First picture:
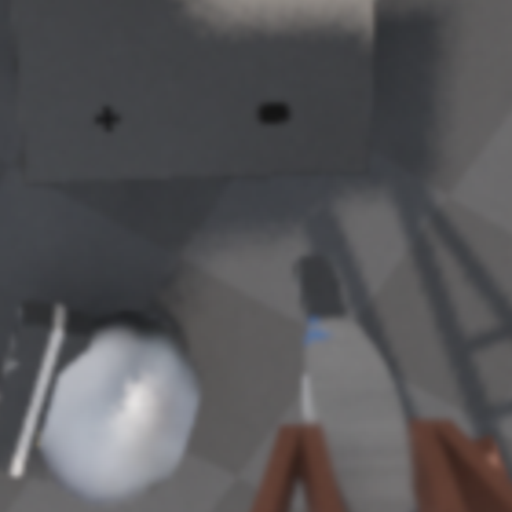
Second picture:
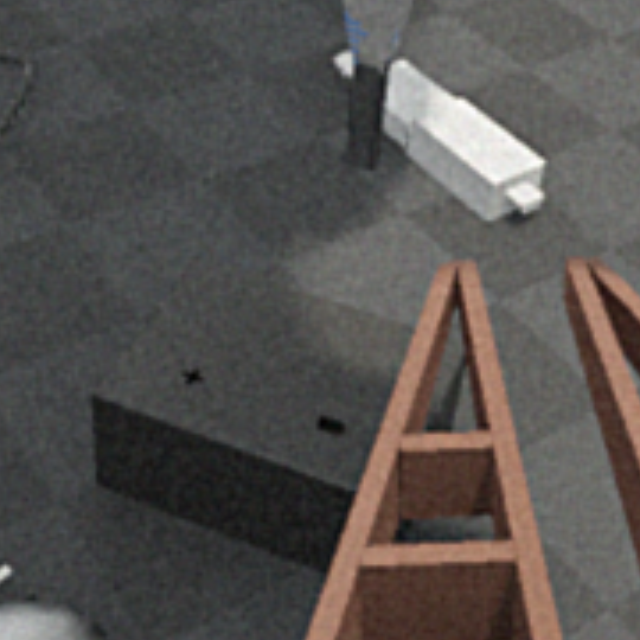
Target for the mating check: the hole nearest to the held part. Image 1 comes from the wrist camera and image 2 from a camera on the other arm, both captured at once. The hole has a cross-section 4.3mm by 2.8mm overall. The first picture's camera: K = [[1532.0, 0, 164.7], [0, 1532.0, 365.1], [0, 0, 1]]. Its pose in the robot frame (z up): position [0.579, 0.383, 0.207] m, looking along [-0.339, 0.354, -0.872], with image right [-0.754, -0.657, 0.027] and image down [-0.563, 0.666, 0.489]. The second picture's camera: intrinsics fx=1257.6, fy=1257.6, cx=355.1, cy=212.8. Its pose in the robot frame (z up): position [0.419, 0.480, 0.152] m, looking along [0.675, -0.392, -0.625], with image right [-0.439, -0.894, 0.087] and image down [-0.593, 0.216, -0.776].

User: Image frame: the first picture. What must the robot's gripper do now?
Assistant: It's lined up and straight, so push it straight in.
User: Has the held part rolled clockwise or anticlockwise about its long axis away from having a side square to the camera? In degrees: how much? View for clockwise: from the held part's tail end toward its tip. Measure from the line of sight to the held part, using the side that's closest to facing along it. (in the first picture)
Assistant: Unclear from this view: probably between 23° clockwise and 5° anticlockwise. I'd look again from closer, or from another side.
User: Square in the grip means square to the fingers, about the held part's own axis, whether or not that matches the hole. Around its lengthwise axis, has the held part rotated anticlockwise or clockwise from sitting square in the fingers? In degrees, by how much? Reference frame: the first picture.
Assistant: Can't tell exactly from this view: probably between 15° clockwise and 14° anticlockwise. I'd look again from closer, or from another side.
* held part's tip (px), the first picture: (312, 266)
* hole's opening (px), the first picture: (273, 113)
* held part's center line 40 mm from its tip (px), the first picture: (368, 484)
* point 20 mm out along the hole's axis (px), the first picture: (288, 172)
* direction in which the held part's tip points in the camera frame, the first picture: [-0.03, -0.49, 0.87]
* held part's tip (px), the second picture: (360, 162)
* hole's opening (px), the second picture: (331, 425)
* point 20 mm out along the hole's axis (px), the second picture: (343, 321)
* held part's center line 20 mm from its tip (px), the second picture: (377, 10)
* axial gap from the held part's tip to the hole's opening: 45.4 mm
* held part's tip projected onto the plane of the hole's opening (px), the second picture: (331, 425)
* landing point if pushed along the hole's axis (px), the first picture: (273, 113)
